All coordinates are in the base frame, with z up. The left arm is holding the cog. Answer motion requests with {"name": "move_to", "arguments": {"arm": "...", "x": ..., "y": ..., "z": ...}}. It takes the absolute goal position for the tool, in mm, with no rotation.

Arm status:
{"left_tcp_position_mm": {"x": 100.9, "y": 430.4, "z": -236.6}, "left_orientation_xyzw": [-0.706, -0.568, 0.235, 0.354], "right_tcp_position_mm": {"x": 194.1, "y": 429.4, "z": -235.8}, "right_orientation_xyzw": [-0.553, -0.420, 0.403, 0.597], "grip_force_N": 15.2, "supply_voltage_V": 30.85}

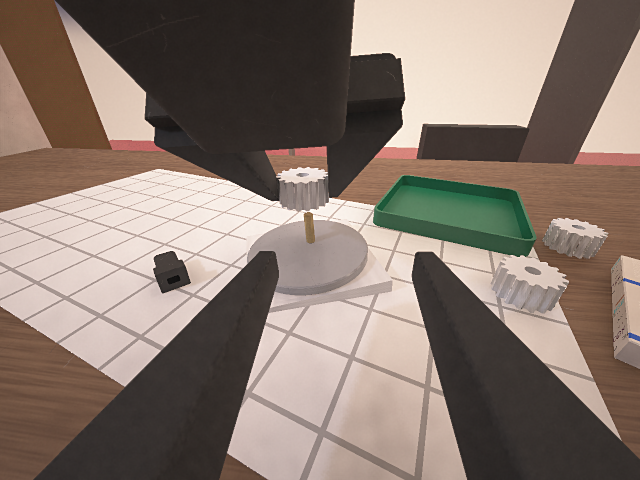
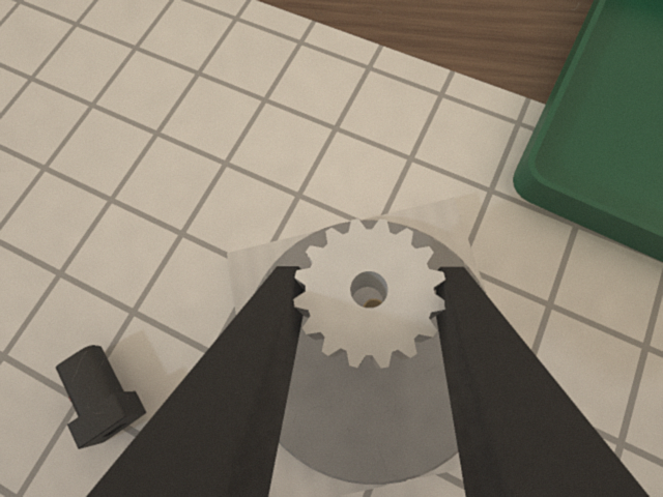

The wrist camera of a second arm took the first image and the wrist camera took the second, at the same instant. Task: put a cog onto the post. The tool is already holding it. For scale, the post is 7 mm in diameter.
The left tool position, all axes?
{"x": 100.9, "y": 430.4, "z": -236.6}
